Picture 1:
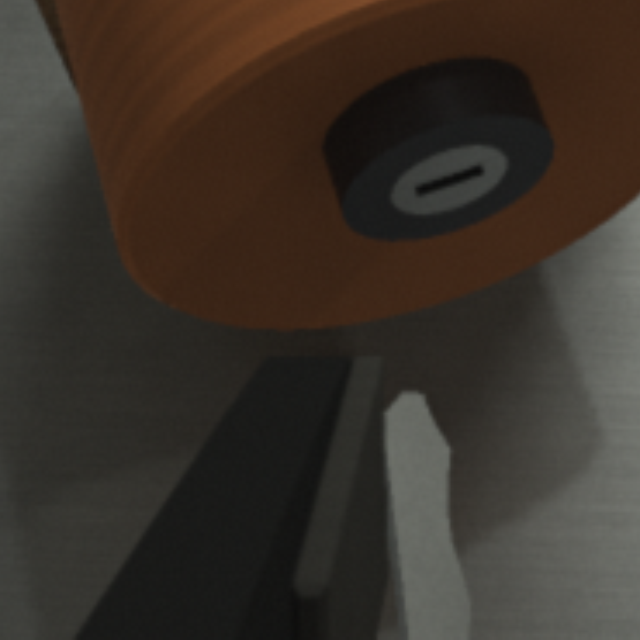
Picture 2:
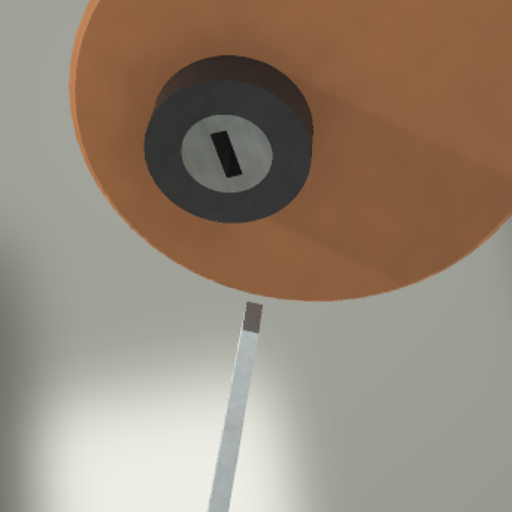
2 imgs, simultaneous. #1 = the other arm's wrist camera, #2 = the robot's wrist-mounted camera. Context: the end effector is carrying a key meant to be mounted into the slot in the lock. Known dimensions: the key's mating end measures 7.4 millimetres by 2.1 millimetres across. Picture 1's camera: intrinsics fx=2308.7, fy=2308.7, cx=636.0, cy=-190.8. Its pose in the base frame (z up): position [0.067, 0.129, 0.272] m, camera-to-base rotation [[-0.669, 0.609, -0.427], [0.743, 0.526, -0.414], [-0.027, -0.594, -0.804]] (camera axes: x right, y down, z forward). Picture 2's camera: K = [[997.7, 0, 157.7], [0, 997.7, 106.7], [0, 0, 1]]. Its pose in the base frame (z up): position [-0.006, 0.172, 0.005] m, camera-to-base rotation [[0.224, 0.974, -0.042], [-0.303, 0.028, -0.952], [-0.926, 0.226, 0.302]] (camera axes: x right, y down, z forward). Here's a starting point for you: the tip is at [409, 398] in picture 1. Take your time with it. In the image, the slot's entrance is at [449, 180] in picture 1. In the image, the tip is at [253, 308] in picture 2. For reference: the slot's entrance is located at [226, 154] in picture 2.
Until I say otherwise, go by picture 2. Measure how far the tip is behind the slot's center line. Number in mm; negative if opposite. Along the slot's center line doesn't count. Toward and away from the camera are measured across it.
9.4
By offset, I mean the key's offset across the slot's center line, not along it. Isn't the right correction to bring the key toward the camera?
Yes
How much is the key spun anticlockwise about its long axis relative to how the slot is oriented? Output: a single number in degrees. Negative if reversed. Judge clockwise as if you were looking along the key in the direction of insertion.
-27
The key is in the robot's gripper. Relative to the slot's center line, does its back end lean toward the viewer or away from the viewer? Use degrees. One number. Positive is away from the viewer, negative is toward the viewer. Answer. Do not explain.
11
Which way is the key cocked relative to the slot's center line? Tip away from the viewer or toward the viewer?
toward
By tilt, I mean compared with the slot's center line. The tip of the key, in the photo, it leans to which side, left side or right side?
right
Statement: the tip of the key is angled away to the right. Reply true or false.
true
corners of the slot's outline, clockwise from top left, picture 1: [414, 186], [482, 163], [484, 174], [416, 196]
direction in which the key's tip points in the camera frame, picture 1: [-0.18, -0.71, 0.68]
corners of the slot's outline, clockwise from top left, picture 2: [209, 133], [226, 130], [243, 174], [226, 178]
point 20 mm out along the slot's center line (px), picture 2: [210, 234]
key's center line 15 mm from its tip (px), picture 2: [236, 405]
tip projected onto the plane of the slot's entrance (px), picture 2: [265, 214]
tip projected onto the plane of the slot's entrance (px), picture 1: [352, 223]
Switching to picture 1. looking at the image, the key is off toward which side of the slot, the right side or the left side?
the left side
